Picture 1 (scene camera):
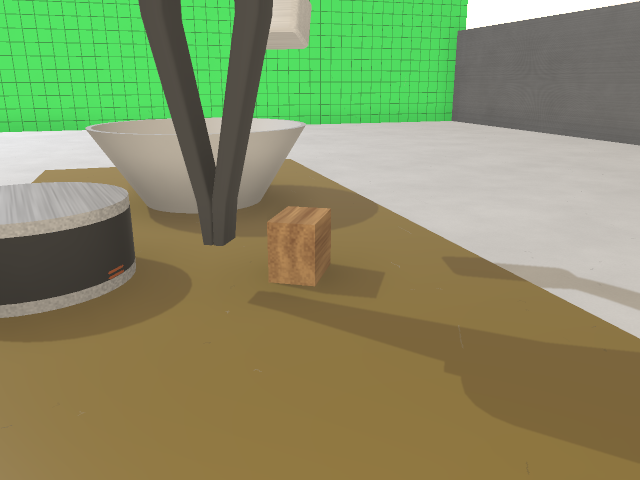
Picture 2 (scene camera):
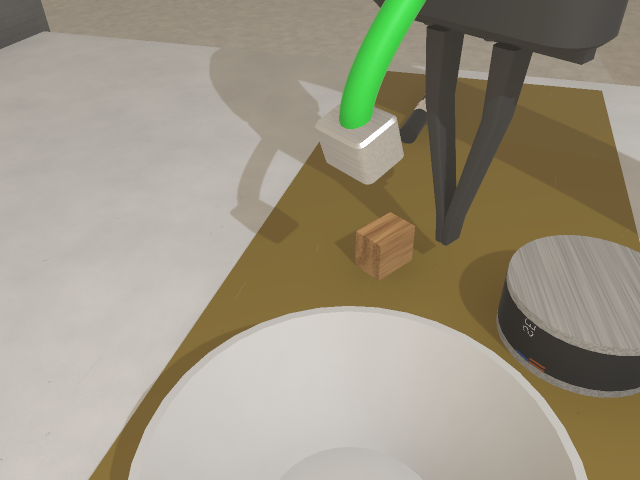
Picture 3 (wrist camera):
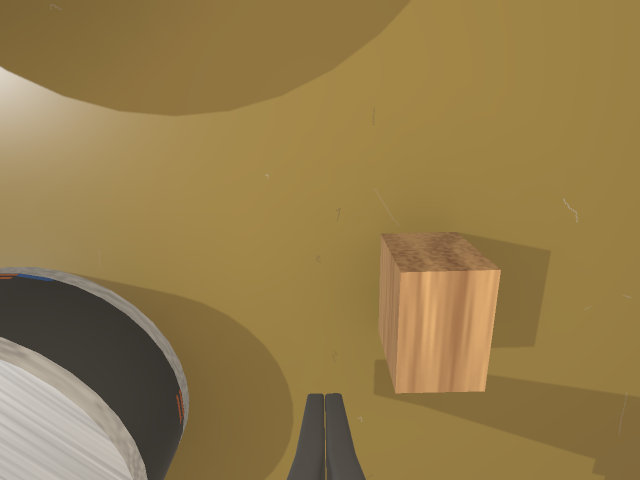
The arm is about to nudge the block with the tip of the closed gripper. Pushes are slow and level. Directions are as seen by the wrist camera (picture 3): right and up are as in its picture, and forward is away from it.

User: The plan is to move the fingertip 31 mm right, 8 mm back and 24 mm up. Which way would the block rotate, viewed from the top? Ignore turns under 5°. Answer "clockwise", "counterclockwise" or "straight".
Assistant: counterclockwise
